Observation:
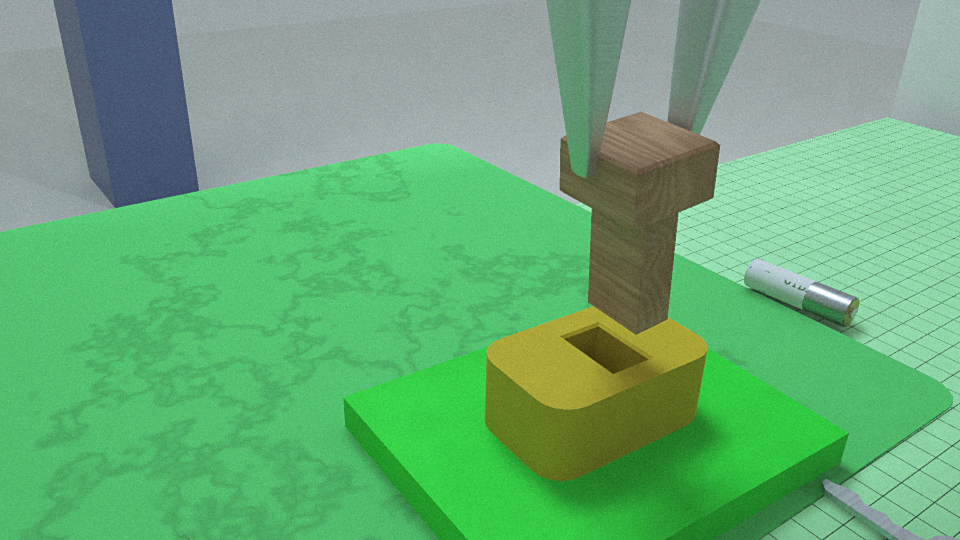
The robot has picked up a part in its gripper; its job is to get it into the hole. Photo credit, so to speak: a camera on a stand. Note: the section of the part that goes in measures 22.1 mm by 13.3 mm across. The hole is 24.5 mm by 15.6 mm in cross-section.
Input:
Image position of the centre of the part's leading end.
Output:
(626, 310)
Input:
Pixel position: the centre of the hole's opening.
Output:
(605, 346)
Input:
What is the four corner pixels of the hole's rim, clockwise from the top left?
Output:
(563, 336), (598, 323), (649, 356), (613, 371)
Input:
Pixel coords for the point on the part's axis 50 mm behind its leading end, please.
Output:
(637, 165)
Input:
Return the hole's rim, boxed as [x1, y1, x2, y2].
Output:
[563, 323, 649, 371]
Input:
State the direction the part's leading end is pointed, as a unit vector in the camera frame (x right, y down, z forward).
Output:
[0.04, 0.85, 0.53]
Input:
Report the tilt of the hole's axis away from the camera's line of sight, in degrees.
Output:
58°
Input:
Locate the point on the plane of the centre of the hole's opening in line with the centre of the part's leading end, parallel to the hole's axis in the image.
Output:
(621, 355)
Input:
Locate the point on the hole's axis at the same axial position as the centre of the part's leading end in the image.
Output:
(610, 301)
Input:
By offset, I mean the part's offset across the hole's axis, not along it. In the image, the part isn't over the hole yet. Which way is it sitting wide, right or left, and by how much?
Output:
Right, 5.4 mm
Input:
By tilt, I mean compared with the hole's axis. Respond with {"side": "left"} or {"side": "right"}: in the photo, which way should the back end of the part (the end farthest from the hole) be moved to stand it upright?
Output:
{"side": "right"}
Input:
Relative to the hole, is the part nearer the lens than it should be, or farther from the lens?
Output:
Nearer
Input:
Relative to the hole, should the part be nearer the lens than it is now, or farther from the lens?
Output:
Farther
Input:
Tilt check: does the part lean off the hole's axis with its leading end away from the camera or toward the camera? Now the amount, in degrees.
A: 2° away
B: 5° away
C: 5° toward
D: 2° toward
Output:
B
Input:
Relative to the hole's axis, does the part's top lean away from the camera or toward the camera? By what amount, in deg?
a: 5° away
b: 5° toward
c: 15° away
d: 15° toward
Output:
b
